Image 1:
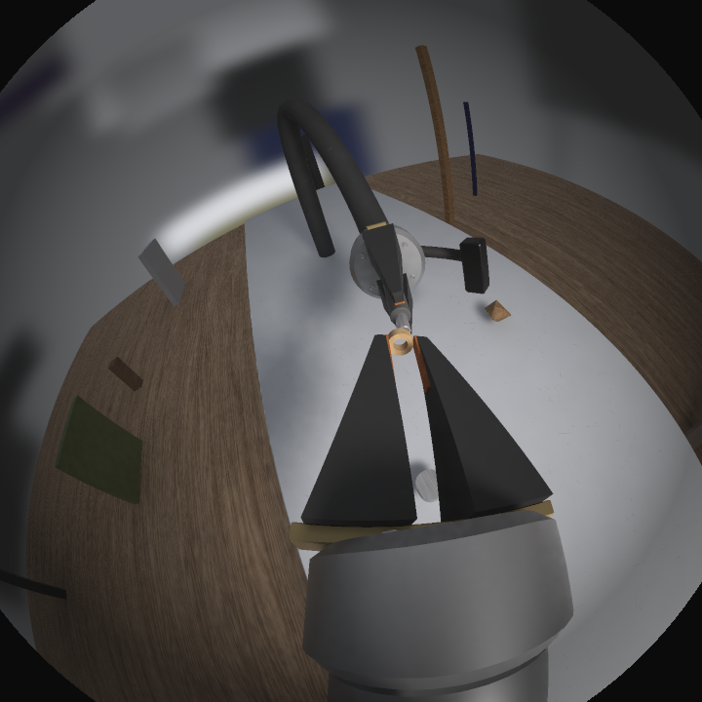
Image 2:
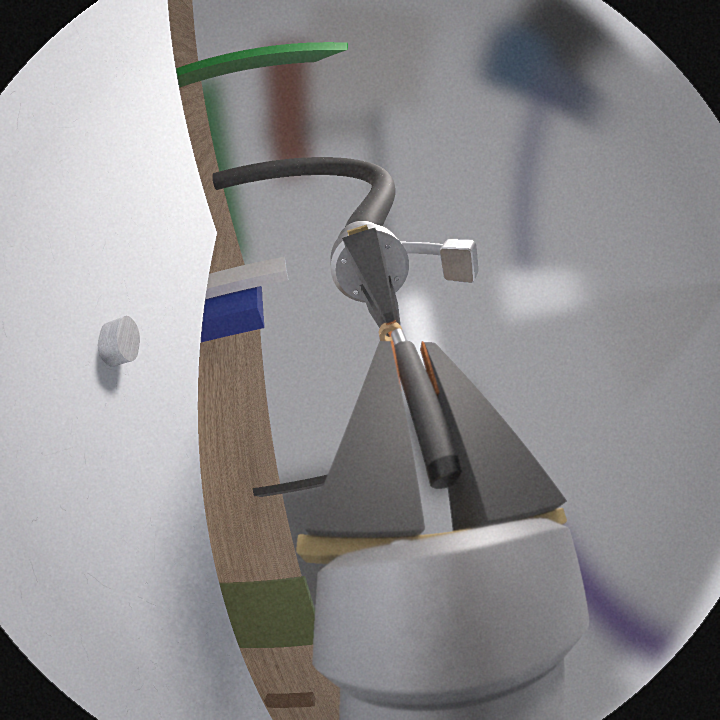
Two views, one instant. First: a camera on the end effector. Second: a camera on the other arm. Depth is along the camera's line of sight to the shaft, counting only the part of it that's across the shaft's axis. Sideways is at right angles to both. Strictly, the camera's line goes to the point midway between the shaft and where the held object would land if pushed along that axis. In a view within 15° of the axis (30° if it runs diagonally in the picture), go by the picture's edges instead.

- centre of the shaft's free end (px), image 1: [404, 331]
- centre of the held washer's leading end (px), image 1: [399, 338]
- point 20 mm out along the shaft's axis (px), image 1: [409, 354]
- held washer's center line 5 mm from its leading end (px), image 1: [400, 343]
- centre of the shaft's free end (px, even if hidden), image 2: [397, 333]
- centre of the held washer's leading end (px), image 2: [391, 337]
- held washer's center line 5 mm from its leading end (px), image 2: [390, 332]
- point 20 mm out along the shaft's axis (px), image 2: [390, 316]
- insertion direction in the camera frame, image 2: [0.08, 0.63, -0.77]
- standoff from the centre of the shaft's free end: 1.9 mm
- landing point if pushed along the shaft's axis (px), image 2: [392, 339]
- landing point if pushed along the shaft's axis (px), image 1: [399, 336]
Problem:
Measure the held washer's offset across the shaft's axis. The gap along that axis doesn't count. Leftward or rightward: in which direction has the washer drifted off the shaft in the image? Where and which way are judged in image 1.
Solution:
Leftward
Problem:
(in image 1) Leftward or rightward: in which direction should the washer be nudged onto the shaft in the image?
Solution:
Rightward
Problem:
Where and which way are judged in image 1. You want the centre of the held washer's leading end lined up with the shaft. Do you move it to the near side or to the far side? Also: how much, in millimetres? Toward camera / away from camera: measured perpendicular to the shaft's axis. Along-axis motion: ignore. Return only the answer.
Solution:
near side, 2.6 mm
